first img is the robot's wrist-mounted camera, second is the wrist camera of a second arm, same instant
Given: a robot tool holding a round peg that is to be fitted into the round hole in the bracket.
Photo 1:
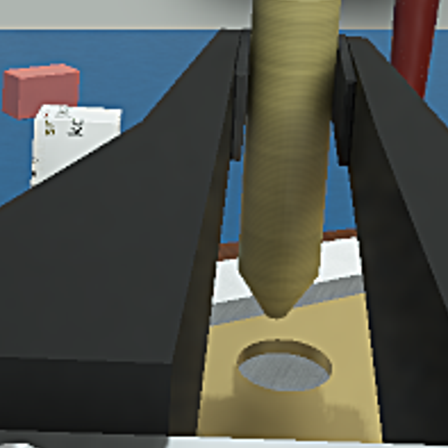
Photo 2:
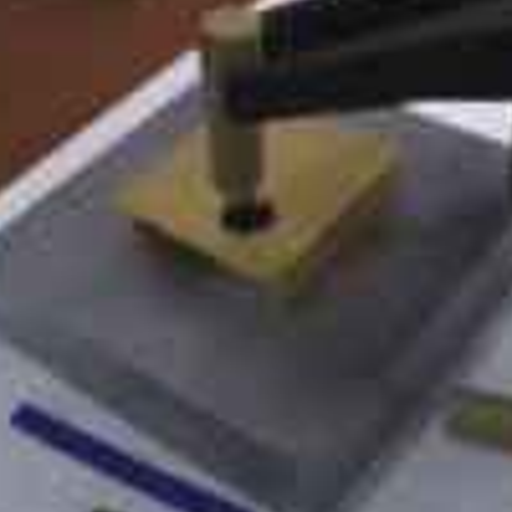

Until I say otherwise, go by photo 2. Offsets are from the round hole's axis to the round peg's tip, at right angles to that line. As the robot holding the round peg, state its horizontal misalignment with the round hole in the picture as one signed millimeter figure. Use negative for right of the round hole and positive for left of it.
+2.5 mm

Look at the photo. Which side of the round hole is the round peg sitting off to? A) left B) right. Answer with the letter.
A

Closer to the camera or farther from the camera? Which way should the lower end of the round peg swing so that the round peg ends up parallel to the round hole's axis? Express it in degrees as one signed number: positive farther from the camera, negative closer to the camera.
-1

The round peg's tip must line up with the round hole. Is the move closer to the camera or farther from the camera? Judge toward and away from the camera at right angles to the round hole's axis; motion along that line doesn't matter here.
Farther

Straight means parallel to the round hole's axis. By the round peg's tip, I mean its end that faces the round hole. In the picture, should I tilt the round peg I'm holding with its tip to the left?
No

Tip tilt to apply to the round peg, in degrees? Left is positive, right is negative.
-5°
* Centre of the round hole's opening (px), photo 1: (284,364)
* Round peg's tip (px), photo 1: (275,312)
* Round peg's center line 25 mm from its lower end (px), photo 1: (284,185)
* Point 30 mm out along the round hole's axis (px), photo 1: (300,205)
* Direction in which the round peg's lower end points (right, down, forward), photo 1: [-0.07, 0.97, 0.22]
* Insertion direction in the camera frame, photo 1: [-0.10, 0.98, 0.15]
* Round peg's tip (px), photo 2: (237,202)
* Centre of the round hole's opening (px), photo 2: (247,215)
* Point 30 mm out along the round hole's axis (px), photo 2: (237,133)
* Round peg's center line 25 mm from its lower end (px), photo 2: (235,132)
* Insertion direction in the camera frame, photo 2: [0.09, 0.84, 0.54]
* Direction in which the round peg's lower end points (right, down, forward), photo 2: [0.01, 0.84, 0.55]
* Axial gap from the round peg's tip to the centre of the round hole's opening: 8.1 mm
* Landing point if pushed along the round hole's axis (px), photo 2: (240,223)
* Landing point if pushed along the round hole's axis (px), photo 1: (271,353)

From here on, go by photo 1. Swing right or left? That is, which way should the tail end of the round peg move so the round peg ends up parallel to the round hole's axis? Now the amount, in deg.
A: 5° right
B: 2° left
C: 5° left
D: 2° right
D

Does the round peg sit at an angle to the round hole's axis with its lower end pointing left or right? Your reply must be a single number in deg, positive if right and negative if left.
2
